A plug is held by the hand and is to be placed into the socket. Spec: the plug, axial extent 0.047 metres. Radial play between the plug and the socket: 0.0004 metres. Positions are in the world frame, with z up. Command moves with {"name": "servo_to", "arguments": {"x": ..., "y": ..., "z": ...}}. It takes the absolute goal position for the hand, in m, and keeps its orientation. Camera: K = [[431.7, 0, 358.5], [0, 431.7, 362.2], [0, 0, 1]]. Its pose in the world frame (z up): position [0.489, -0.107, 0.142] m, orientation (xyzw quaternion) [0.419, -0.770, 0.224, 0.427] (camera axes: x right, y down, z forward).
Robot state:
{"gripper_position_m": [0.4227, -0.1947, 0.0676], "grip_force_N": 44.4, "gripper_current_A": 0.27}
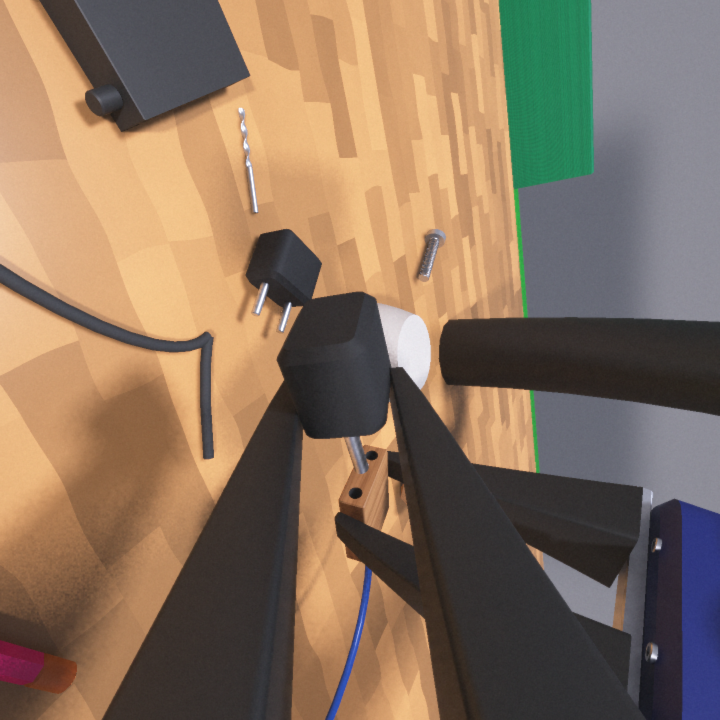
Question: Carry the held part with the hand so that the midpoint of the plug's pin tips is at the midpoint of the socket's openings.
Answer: {"name": "servo_to", "arguments": {"x": 0.3958, "y": -0.2062, "z": 0.0521}}
